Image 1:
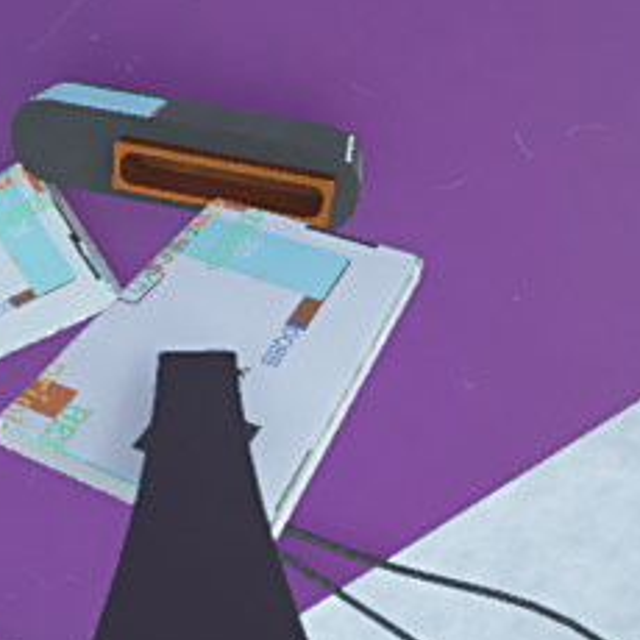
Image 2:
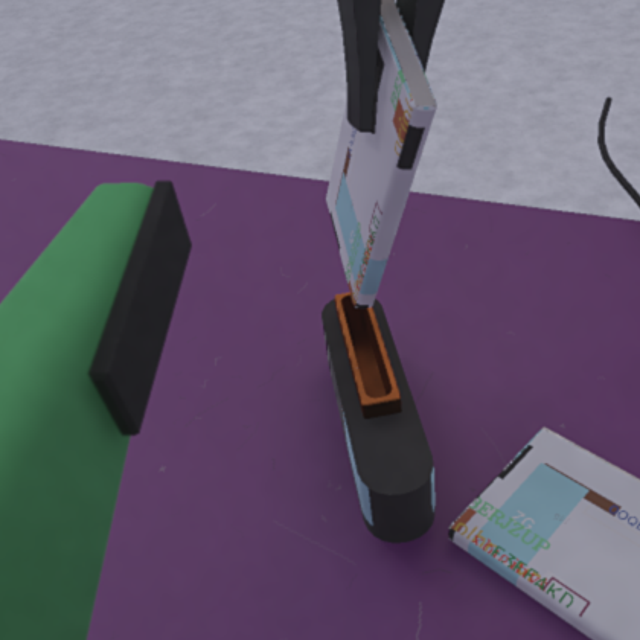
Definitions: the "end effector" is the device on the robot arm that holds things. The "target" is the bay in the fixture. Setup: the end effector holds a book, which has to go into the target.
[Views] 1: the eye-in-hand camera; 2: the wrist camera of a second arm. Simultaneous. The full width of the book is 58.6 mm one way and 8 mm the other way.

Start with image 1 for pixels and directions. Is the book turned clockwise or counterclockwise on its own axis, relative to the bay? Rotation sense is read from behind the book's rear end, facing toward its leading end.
counterclockwise
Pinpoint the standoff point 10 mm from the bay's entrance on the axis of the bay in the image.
(213, 197)
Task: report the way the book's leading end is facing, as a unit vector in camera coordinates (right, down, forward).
[0.46, -0.63, 0.63]
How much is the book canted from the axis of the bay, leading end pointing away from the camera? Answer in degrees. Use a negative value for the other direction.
-16
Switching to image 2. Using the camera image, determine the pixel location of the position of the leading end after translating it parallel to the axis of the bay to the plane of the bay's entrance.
(353, 296)
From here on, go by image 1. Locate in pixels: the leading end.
(311, 237)
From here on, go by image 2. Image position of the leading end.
(348, 249)
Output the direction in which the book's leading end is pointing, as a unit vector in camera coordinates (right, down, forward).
[-0.19, 0.59, 0.79]
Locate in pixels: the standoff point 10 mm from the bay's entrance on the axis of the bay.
(362, 321)
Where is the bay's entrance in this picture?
(364, 341)
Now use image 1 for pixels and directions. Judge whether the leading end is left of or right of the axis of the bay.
right
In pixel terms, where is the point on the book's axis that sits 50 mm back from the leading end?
(223, 351)
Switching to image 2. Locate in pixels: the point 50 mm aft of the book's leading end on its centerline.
(373, 151)
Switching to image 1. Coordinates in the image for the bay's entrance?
(220, 185)
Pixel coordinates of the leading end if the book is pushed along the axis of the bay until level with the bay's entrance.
(317, 206)
